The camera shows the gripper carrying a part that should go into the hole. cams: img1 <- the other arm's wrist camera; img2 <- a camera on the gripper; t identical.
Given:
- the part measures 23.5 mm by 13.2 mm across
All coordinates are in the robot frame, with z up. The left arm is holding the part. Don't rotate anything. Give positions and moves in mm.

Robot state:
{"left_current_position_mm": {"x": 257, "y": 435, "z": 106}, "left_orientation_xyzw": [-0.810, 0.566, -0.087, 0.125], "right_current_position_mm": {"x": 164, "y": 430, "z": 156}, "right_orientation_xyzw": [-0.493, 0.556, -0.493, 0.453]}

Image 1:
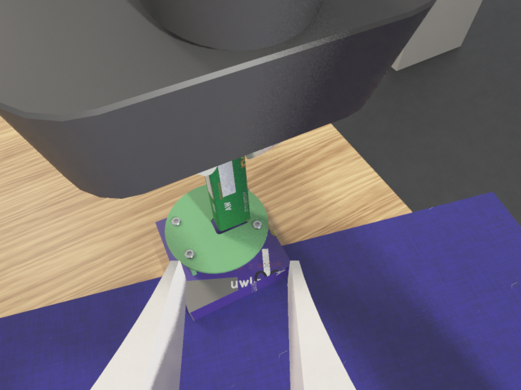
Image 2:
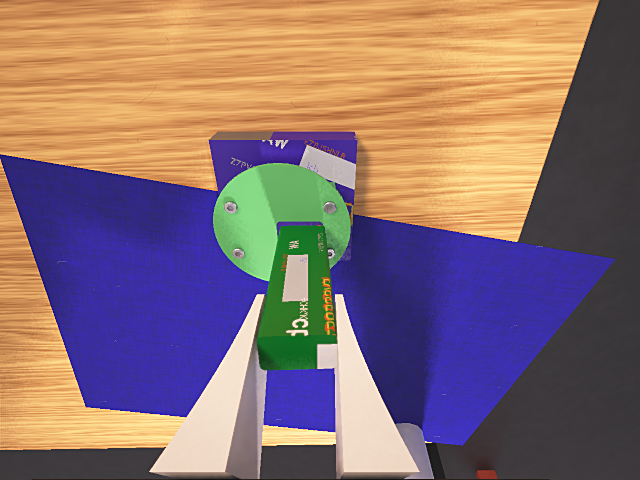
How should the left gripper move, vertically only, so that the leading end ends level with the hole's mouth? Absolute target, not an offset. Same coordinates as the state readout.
{"x": 257, "y": 435, "z": 103}
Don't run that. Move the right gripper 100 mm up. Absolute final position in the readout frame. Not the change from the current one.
{"x": 164, "y": 430, "z": 256}
